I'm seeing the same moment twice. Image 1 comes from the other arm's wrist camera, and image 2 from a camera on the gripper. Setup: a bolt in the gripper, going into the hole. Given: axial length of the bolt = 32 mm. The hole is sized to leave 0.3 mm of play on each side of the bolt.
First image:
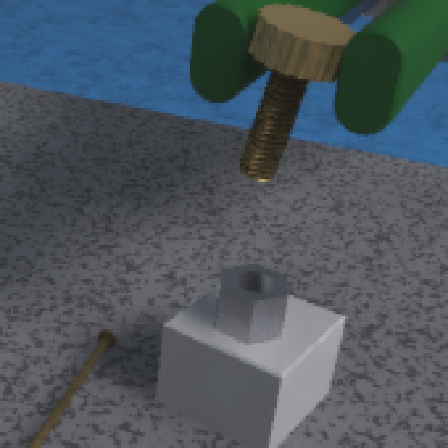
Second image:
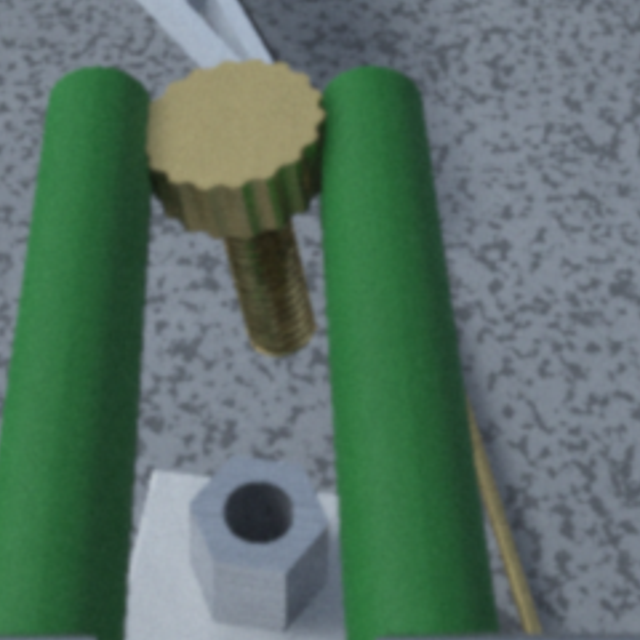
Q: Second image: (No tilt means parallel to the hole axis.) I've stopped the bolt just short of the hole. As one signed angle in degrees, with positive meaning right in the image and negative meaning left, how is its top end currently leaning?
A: -10.3°

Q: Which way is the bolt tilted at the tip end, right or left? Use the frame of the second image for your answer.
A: Right

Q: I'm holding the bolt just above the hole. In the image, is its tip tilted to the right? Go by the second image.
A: Yes

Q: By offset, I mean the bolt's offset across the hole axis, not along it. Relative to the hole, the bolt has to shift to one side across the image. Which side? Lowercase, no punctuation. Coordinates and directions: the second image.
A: left

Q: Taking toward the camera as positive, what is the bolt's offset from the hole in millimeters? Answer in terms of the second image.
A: -3 mm

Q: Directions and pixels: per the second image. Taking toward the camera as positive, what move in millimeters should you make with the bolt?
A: 3 mm
